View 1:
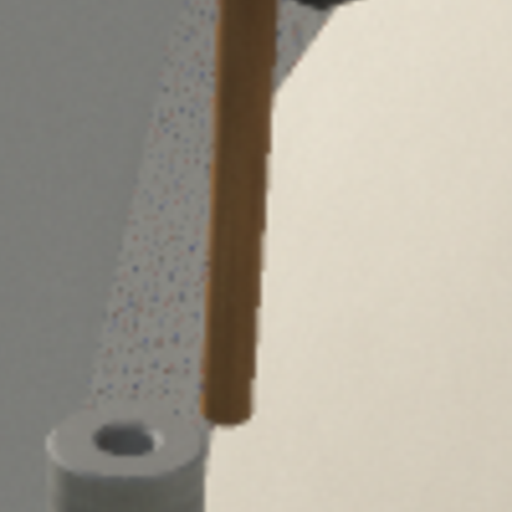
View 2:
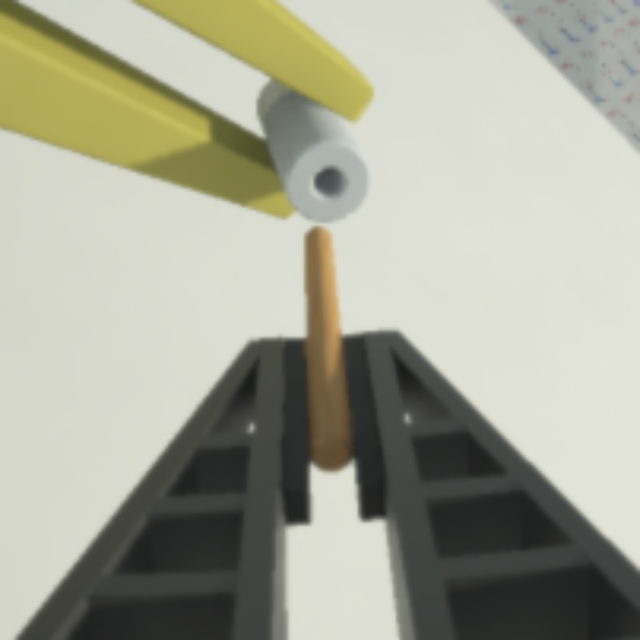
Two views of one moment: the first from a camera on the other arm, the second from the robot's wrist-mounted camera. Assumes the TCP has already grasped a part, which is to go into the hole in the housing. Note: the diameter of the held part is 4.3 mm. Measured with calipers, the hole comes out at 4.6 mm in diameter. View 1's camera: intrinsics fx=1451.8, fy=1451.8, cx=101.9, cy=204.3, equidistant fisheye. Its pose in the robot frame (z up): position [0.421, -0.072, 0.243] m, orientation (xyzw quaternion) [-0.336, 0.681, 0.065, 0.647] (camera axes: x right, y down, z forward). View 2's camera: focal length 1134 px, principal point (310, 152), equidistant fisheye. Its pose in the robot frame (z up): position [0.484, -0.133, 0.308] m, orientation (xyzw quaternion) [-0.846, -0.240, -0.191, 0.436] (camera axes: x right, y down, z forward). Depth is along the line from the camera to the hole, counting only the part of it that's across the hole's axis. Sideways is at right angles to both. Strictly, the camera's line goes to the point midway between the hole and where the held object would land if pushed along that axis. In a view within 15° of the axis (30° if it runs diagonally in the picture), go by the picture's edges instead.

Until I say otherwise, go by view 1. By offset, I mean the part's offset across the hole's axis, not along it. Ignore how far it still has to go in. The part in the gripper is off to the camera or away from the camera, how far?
Away from the camera, 3.6 mm.
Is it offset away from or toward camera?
Away
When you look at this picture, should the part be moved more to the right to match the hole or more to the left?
left
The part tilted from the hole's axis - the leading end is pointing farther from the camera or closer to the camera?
Farther
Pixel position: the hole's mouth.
(127, 438)
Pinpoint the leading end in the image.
(226, 415)
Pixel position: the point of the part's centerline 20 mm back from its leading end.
(238, 203)
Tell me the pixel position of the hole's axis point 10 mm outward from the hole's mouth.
(128, 325)
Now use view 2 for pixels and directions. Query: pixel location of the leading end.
(317, 238)
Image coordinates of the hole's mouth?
(329, 183)
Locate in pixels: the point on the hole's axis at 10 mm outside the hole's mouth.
(341, 209)
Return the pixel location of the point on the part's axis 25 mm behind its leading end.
(321, 302)
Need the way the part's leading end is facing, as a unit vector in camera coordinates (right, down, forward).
[-0.01, -0.25, 0.97]
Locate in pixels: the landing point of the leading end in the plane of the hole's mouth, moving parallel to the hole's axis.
(317, 237)
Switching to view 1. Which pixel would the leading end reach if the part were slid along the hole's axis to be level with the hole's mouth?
(225, 419)
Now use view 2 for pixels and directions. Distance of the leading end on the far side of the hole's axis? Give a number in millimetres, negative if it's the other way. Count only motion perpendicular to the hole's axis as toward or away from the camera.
7.2
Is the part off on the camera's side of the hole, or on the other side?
the other side
